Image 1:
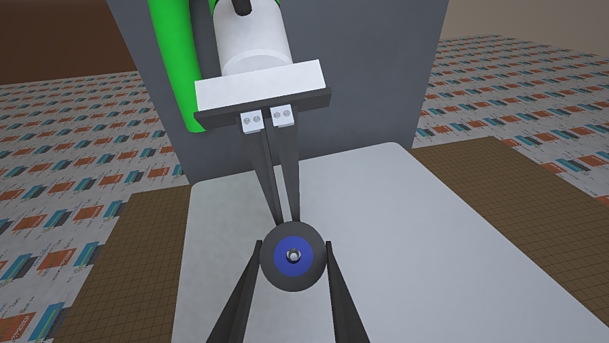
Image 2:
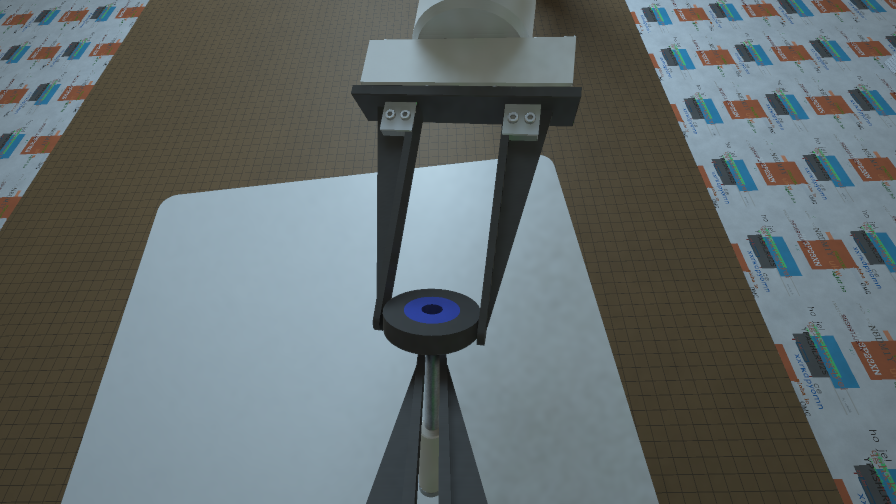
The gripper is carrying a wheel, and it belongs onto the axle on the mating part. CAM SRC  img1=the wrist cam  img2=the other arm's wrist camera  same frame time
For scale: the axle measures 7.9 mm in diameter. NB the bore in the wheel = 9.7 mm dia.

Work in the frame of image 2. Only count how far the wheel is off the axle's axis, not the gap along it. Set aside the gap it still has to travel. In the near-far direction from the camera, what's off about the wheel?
It's too near the camera.

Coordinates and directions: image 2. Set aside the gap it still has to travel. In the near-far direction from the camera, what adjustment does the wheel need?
Move it farther from the camera.

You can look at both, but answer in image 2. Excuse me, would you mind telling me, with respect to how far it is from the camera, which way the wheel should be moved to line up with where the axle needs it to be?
Farther from the camera
